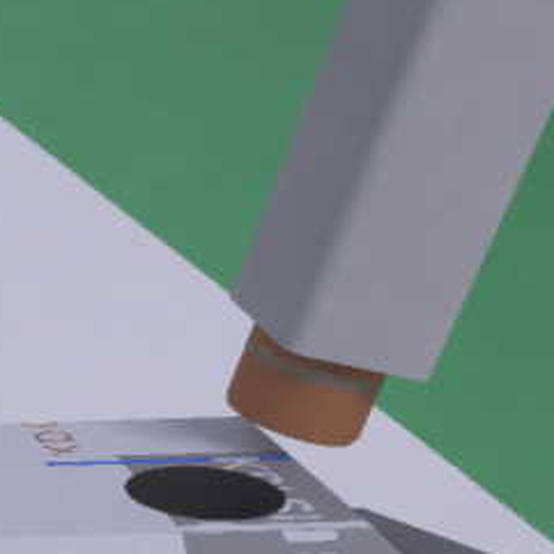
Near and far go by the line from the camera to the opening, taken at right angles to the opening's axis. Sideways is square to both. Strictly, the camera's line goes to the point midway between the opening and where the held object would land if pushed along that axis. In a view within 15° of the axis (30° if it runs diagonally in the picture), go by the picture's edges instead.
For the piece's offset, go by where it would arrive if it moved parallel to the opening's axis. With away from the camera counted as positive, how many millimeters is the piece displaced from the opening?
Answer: 12.4 mm
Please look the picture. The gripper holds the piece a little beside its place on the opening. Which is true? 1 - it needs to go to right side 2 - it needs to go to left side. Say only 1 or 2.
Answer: 2
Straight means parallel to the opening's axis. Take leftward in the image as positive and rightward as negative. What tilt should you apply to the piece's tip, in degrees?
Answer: -15°
